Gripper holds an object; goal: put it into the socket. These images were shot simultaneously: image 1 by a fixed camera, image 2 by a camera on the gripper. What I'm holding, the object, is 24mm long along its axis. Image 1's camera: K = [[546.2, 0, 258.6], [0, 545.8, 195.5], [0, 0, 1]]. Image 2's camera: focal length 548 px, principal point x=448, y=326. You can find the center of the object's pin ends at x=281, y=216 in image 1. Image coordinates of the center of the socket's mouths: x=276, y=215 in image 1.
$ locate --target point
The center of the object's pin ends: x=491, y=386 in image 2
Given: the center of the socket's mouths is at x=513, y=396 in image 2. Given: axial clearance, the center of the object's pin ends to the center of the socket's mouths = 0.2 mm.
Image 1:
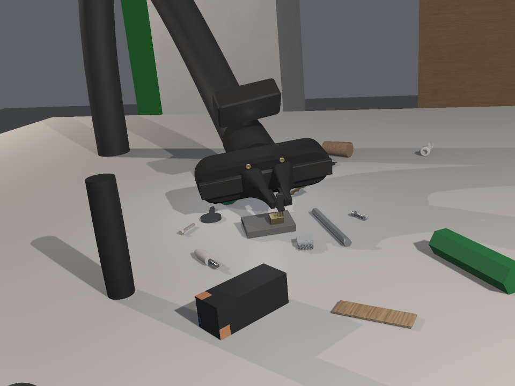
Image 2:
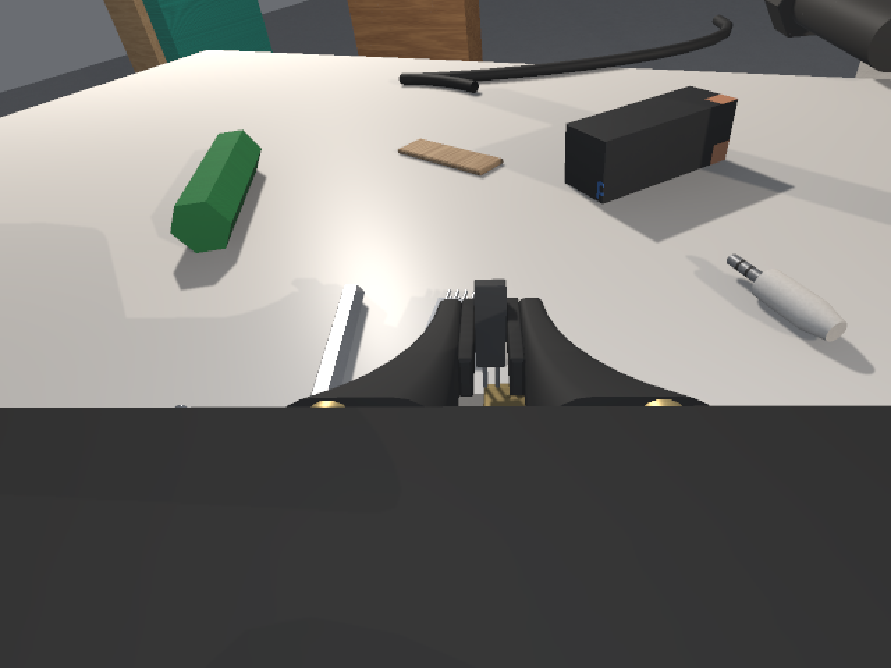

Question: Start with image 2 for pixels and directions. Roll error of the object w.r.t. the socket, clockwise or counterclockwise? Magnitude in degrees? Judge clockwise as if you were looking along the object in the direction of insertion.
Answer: Can't tell exactly from this view: probably between 5° clockwise and 25° counterclockwise. A closer look or another angle would help.

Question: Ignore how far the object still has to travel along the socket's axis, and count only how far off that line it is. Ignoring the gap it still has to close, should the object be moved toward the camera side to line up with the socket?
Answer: Yes

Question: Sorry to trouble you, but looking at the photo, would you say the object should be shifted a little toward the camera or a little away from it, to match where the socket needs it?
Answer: toward

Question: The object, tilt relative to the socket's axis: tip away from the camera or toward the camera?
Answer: Toward

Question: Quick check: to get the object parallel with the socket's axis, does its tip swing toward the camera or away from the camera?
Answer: Away

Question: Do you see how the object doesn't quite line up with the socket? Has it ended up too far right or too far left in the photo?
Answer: It's ended up too far left.

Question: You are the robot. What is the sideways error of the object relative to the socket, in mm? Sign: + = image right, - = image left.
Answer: -4.5 mm

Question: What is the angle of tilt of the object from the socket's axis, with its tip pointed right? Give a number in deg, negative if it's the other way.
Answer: -3
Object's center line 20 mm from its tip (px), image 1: x=280, y=197
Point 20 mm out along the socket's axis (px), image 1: x=275, y=196
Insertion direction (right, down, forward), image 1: [0.05, 0.89, 0.46]
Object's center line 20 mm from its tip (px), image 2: x=490, y=301
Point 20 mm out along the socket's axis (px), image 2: x=509, y=311
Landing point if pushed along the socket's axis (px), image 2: x=491, y=387
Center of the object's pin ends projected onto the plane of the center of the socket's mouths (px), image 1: x=281, y=216

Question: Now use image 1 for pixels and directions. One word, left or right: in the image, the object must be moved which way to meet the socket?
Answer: left
